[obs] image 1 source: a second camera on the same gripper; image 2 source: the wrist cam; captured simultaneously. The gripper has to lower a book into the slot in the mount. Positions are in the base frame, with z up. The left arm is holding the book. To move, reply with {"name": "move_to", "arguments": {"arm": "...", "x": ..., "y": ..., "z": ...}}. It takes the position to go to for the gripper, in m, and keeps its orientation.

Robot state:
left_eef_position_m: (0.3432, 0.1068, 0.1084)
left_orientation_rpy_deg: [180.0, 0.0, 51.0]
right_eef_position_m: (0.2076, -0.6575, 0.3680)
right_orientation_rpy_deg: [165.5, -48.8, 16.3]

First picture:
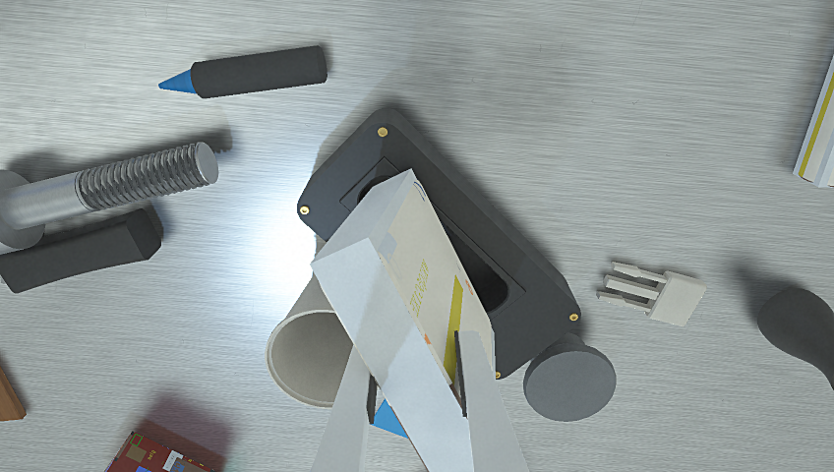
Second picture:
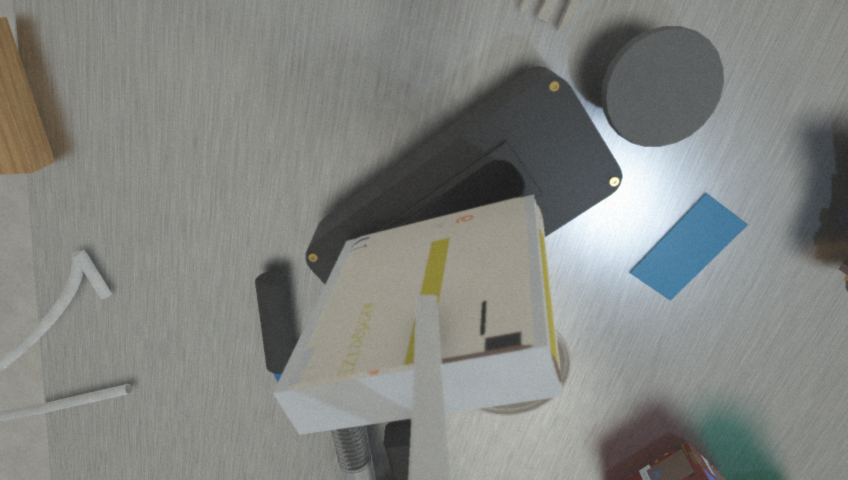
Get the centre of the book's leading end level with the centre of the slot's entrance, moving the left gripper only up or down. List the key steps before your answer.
Now at (0.3432, 0.1068, 0.1084)
Move by (0.0000, 0.0000, -0.0078)
x: 0.3432 + 0.0000 = 0.3432
y: 0.1068 + 0.0000 = 0.1068
z: 0.1084 - 0.0078 = 0.1006
Answer: {"name": "move_to", "arguments": {"arm": "left", "x": 0.3432, "y": 0.1068, "z": 0.1006}}
